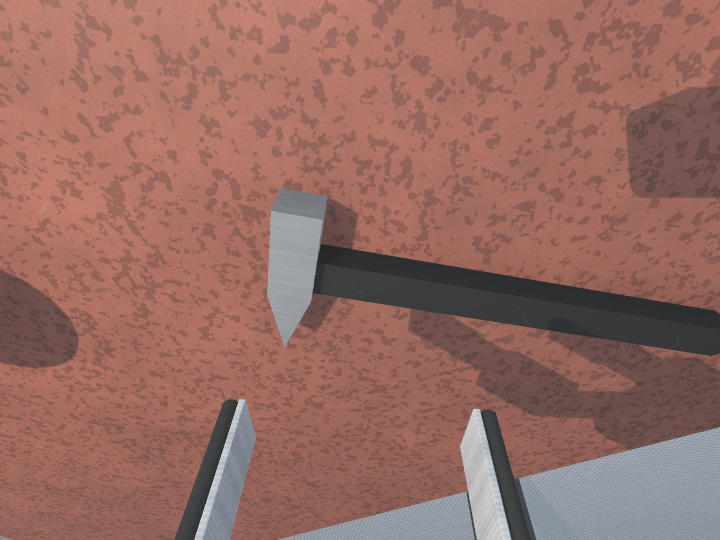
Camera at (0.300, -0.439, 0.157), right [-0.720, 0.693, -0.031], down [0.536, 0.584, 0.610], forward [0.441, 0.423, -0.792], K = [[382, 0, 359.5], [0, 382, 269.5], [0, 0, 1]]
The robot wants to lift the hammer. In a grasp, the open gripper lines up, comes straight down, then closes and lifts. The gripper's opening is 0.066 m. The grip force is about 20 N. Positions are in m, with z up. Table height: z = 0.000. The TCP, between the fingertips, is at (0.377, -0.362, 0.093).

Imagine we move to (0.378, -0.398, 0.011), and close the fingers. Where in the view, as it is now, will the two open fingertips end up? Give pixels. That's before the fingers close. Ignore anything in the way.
(231, 215) and (381, 221)

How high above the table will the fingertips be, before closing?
0.011 m

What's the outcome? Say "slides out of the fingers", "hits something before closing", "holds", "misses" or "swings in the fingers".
holds
